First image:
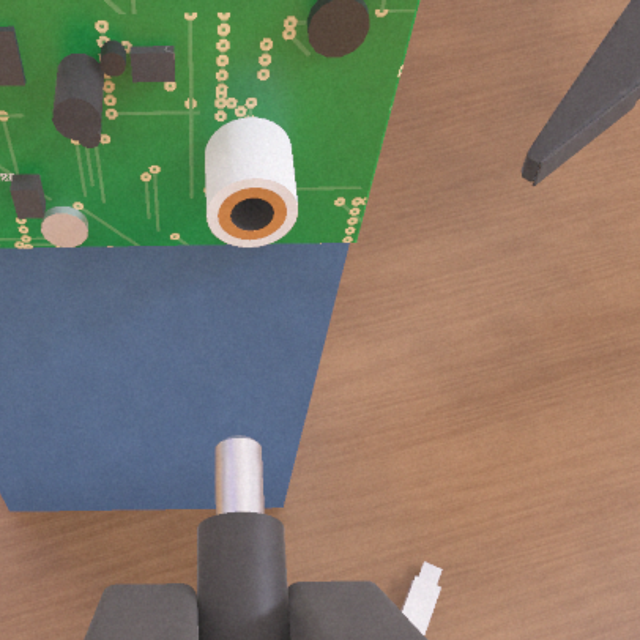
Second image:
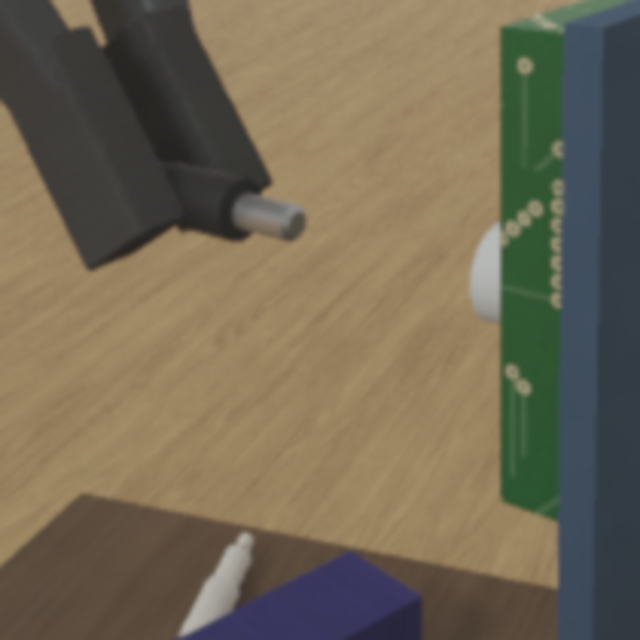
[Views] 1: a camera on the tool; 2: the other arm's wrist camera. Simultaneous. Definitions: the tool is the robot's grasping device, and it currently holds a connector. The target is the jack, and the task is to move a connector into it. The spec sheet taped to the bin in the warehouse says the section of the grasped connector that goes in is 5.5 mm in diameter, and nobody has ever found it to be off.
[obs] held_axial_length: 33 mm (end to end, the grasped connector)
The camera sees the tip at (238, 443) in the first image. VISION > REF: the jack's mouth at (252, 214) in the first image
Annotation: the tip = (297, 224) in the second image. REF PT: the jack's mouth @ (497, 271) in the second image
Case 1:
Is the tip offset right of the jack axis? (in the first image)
No
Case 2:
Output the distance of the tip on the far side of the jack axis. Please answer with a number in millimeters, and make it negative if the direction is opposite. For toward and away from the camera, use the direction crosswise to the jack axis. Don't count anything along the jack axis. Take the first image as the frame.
+1.3
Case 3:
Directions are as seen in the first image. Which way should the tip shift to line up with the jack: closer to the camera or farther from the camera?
Closer
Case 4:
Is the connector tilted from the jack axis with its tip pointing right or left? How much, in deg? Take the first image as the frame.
Right, 1°
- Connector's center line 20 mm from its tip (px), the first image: (242, 607)
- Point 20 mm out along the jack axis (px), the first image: (260, 329)
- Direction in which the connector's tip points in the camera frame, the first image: [0.01, -0.88, 0.47]
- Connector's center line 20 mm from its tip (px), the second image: (198, 200)
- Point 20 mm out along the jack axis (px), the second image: (369, 241)
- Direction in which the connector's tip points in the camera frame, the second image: [0.77, 0.13, -0.62]
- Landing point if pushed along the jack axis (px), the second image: (512, 275)
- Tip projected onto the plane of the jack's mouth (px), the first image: (226, 223)
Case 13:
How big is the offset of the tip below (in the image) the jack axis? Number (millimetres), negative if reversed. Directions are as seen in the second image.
+0.1
